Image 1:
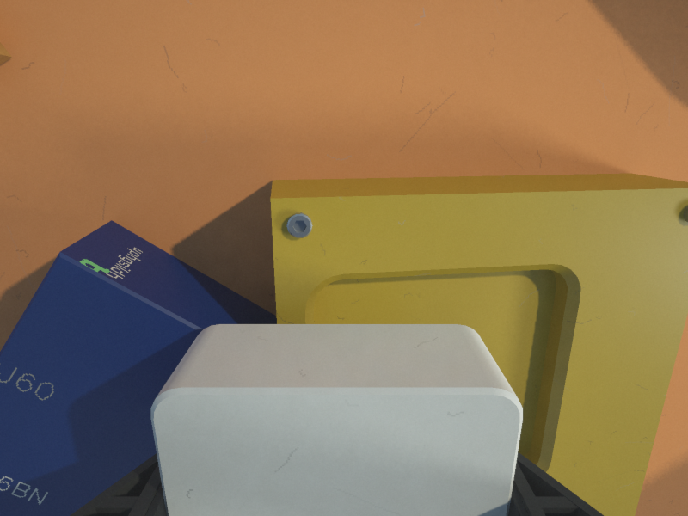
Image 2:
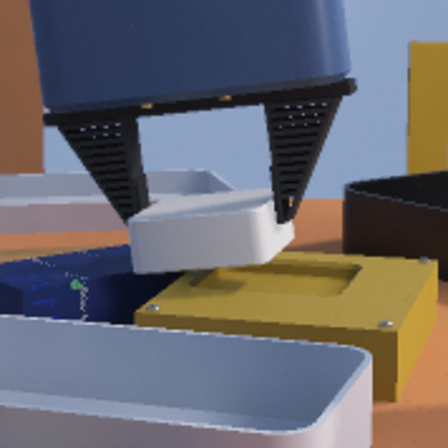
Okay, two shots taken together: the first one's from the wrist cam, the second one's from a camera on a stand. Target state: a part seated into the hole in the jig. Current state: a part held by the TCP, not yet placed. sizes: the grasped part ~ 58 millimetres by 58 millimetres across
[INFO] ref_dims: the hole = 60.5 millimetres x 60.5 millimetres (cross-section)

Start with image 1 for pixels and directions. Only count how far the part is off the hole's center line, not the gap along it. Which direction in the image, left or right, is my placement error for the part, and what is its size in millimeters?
Left, 26 mm

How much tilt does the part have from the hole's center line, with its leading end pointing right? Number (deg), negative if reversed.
8

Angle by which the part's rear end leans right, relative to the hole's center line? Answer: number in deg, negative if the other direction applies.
-8
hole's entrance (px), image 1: (441, 394)
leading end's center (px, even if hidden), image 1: (339, 441)
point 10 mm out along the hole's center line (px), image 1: (457, 422)
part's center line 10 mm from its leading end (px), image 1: (338, 477)
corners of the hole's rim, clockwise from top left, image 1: (313, 284), (577, 271), (541, 480), (318, 507)
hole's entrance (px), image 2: (277, 275)
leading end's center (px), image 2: (216, 255)
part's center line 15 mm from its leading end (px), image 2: (211, 220)
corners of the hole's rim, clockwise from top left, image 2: (189, 286), (226, 256), (360, 264), (334, 296)
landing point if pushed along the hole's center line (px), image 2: (216, 273)
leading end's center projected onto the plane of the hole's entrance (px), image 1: (334, 419)

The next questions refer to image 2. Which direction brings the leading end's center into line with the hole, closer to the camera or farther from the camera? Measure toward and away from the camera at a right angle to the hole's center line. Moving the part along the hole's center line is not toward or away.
closer

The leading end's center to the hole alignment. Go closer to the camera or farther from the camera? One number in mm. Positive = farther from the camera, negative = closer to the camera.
-2

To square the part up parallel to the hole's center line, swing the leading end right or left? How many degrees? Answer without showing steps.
8° left

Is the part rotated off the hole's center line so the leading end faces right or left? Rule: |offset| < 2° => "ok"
right
